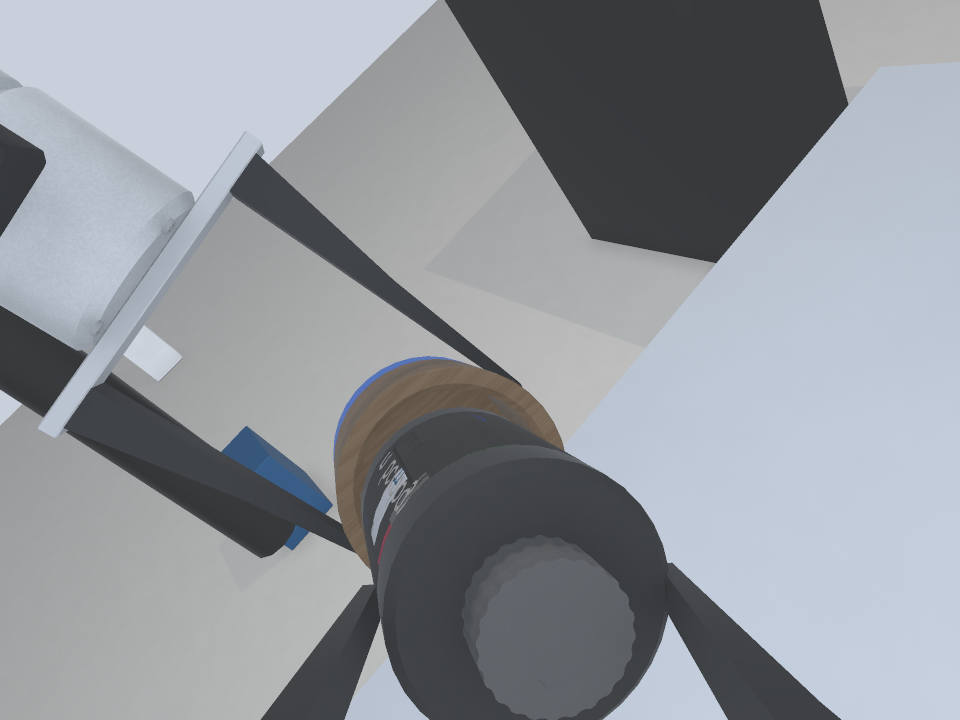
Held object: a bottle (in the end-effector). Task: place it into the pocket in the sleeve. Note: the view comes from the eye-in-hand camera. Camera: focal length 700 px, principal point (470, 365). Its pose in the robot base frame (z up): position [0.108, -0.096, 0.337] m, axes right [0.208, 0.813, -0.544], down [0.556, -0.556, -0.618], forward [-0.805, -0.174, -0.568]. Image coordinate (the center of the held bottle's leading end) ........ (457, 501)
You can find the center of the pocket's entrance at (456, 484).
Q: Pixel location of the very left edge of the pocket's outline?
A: (360, 489)

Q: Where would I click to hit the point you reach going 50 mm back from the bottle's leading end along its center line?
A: (500, 561)

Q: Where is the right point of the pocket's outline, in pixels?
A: (547, 480)

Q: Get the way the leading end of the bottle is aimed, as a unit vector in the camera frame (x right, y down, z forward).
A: [-0.20, -0.07, 0.98]

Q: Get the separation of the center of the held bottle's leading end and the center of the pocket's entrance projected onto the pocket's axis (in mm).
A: 11.0 mm

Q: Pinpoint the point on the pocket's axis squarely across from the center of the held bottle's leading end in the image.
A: (463, 493)

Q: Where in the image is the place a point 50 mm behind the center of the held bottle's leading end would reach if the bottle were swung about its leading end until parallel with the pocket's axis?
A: (500, 561)

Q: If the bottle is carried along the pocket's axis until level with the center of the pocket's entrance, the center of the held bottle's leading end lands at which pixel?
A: (450, 491)

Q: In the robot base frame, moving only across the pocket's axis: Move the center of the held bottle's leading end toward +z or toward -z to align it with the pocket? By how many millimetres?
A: +z, 0.3 mm

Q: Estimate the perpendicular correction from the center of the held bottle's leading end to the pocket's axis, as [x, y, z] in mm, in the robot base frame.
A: [-1.0, 2.5, 0.3]

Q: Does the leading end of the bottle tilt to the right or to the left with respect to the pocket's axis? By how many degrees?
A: 0°

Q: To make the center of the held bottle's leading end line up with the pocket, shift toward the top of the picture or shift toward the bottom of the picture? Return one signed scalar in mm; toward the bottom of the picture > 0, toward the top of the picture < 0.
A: -2.1

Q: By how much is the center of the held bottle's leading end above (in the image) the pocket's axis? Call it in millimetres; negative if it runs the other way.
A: -2.1

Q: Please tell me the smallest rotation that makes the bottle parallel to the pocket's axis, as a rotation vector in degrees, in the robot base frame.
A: [0, 0, 0]

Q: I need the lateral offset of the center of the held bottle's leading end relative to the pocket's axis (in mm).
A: 2.7 mm

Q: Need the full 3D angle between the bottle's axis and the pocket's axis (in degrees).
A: 0°
